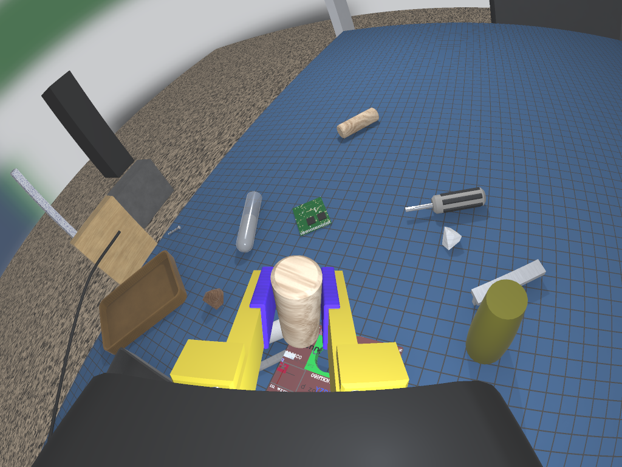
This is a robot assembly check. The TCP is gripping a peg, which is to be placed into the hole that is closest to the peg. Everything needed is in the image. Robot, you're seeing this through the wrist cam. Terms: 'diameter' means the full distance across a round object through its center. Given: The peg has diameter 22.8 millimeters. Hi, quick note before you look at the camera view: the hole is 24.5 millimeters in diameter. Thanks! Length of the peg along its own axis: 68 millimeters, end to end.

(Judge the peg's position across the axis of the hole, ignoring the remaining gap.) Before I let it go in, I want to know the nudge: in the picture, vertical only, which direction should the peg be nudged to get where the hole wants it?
Up
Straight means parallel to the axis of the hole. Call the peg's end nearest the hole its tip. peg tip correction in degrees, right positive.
18
